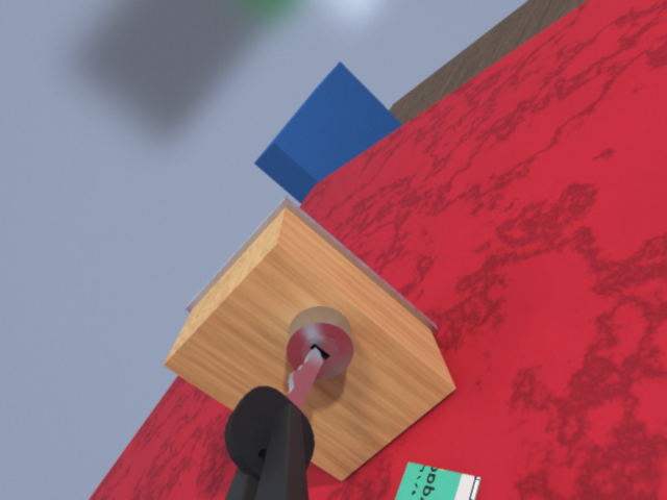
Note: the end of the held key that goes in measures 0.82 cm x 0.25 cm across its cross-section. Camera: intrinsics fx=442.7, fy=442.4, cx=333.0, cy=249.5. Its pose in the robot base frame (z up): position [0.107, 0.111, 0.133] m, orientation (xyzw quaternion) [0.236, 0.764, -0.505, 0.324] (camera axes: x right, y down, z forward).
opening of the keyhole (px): [320, 351]
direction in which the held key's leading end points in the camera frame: [0.26, -0.38, 0.89]
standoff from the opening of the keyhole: 3 mm
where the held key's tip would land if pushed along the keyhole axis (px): [315, 346]
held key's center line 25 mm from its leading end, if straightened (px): [314, 396]

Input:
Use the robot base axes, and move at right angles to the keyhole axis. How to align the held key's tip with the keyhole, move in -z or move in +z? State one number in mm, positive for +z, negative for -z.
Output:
-3

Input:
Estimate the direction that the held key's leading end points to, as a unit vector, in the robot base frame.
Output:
[-0.21, -0.96, -0.20]

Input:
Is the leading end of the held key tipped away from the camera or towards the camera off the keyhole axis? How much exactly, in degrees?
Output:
1° towards

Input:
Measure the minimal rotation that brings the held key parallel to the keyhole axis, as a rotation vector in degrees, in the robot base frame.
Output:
[-12, 0, 12]

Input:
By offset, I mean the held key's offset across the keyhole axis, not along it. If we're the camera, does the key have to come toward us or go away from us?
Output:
away from us

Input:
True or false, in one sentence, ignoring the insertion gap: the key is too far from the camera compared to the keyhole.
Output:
False, it is not too far from the camera.

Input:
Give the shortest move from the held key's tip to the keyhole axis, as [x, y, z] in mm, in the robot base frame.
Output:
[0.4, 0.0, -2.8]

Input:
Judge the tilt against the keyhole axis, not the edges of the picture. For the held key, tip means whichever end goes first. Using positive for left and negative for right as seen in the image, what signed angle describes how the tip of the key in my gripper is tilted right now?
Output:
-17°

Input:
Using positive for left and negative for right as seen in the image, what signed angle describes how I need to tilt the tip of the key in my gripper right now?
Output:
17°
